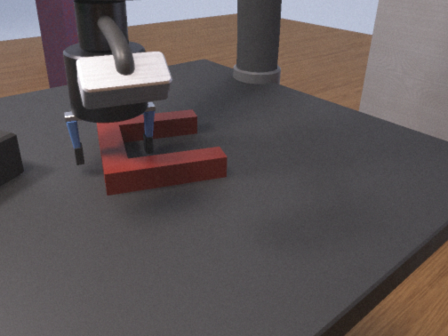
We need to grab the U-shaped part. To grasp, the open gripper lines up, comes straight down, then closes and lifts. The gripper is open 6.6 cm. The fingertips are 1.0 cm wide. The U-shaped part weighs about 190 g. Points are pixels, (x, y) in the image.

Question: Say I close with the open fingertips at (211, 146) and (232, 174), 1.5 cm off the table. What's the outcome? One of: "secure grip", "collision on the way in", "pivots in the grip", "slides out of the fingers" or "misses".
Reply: secure grip
